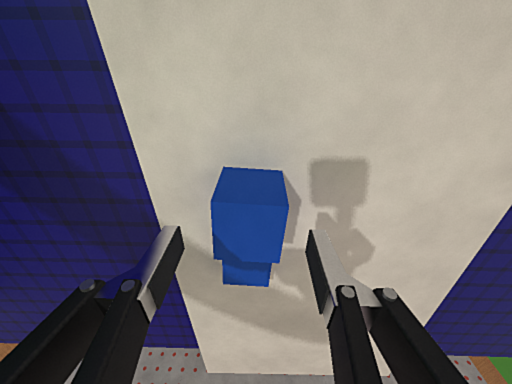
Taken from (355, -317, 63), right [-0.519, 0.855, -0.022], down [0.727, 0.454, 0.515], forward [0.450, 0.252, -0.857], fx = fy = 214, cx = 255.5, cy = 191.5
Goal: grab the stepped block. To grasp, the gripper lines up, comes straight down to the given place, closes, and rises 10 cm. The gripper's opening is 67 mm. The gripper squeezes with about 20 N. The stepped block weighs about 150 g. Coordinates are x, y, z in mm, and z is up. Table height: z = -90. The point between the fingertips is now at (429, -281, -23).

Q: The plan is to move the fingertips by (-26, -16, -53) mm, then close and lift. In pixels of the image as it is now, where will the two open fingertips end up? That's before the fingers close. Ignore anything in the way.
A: (199, 149) and (297, 151)

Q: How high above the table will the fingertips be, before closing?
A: 14 mm

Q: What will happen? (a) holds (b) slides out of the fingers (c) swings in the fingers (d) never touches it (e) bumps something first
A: d

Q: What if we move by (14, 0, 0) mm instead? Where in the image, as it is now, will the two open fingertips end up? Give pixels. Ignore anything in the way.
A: (173, 252) and (291, 256)

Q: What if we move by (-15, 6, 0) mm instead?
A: (204, 223) and (335, 227)
